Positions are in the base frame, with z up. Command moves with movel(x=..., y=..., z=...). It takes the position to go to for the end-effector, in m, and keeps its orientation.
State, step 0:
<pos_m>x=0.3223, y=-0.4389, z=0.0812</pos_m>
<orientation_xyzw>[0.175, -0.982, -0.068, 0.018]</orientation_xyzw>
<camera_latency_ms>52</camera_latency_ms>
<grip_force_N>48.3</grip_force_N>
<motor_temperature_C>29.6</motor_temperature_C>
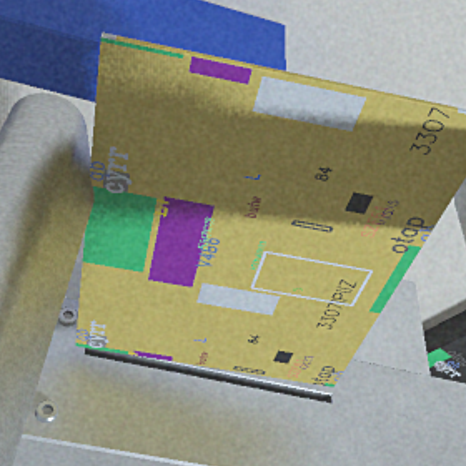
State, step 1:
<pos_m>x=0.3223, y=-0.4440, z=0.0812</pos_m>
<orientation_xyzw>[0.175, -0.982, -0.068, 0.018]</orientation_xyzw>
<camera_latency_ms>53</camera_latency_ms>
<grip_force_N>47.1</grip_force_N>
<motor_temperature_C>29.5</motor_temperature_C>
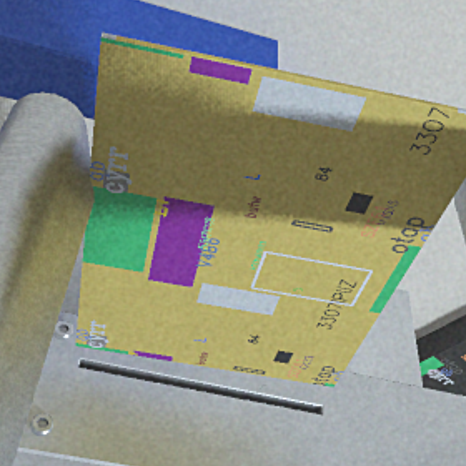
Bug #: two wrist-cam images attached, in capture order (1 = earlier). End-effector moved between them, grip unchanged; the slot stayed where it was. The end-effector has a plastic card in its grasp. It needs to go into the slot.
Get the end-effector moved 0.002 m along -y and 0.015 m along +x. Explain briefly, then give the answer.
Now at x=0.3223, y=-0.4440, z=0.0812
Move by x=0.0150, y=-0.0020, z=0.0000
x: 0.3223 + 0.0150 = 0.3373
y: -0.4440 - 0.0020 = -0.4460
z: 0.0812 + 0.0000 = 0.0812
Answer: movel(x=0.3373, y=-0.4460, z=0.0812)
